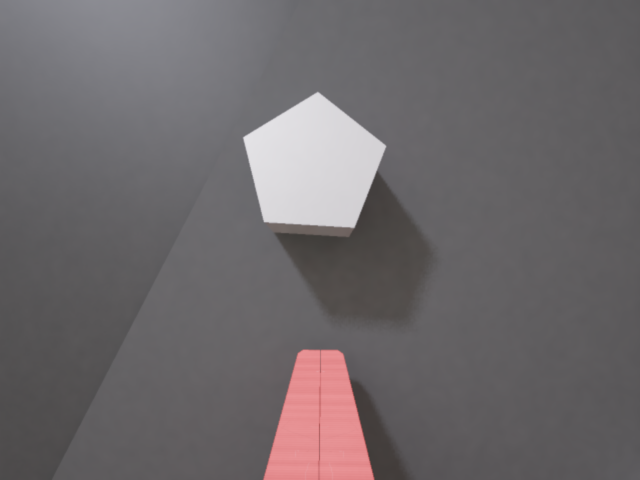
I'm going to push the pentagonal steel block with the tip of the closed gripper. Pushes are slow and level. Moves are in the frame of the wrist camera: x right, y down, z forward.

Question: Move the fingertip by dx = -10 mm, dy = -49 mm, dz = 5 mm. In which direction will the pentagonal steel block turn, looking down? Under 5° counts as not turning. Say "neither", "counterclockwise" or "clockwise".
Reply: clockwise

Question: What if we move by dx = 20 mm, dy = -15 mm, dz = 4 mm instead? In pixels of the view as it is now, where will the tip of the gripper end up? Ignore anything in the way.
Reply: [392, 300]
